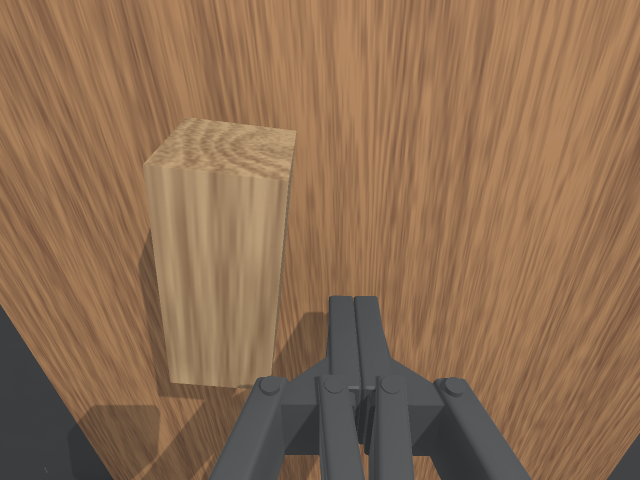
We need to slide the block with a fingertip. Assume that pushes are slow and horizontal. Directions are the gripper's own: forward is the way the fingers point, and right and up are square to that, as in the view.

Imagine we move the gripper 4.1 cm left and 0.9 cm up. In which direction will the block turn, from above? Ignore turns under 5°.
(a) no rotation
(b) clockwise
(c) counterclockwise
b

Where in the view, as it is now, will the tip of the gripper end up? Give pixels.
(221, 301)

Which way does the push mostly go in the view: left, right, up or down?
left
